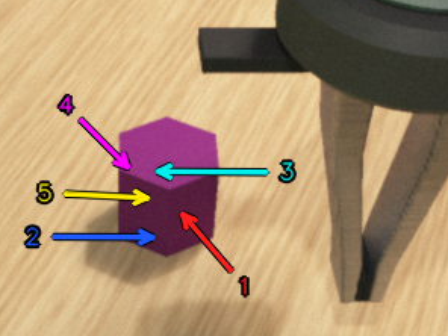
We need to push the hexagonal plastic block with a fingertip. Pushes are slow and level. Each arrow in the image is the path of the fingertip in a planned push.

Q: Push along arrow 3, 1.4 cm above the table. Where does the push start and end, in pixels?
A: From (266, 172) to (158, 171)

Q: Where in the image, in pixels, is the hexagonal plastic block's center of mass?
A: (166, 186)

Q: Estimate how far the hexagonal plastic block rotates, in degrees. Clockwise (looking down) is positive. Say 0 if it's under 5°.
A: -37
